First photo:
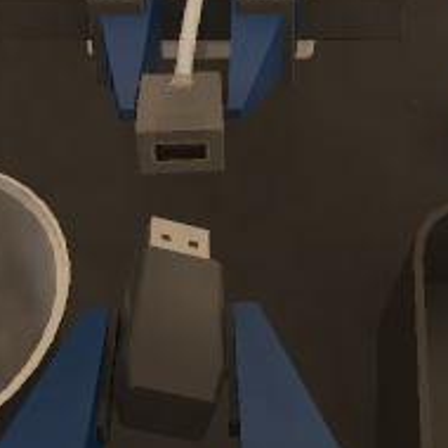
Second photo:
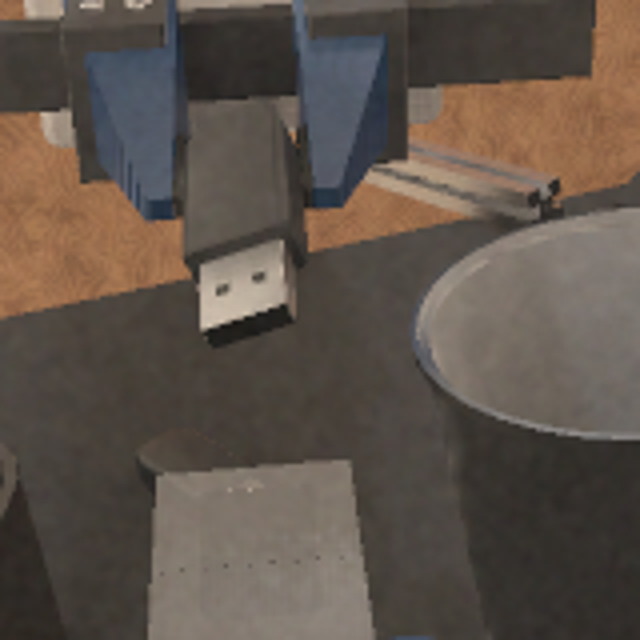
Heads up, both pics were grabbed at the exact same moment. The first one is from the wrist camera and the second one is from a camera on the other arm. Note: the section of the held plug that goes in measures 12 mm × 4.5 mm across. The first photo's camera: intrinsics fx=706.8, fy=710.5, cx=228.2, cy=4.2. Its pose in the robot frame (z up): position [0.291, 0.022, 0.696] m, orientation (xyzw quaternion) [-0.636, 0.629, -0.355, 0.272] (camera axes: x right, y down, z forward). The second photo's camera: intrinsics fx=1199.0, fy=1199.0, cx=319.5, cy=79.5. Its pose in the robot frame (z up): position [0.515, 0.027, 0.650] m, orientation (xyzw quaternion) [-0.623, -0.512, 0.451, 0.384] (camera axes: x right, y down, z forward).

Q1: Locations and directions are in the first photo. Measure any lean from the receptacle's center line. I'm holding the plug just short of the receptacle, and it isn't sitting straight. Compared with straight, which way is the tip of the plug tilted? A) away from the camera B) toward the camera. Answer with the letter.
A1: A
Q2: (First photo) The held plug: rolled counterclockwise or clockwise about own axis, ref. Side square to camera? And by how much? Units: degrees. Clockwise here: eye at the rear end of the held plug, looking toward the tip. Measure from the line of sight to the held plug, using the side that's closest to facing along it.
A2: Clockwise, 14°
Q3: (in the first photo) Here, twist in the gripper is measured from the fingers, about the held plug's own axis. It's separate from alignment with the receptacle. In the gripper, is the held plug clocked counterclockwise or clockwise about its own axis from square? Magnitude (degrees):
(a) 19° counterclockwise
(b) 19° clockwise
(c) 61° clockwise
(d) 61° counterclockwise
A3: b
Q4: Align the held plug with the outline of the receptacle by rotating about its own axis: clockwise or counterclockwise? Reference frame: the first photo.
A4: Counterclockwise
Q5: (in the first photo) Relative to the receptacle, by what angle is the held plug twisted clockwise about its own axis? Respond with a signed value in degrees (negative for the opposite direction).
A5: +19
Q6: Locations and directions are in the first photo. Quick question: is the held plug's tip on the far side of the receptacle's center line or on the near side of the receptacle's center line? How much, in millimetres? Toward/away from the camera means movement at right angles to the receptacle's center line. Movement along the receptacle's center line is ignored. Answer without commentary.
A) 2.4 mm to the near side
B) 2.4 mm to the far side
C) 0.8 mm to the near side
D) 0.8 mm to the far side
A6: A
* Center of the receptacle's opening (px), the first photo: [180, 151]
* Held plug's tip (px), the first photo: [177, 231]
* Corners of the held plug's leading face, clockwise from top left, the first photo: [151, 215], [209, 229], [203, 248], [145, 234]
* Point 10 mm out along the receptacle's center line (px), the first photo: [180, 180]
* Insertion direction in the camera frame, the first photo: [-0.04, -0.45, 0.89]
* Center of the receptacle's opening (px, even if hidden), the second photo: [256, 508]
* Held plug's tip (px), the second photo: [249, 326]
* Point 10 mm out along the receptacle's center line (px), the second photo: [253, 442]
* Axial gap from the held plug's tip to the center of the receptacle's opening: 28.0 mm
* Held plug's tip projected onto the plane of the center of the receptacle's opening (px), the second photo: [256, 492]
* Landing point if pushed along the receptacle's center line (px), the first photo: [179, 143]
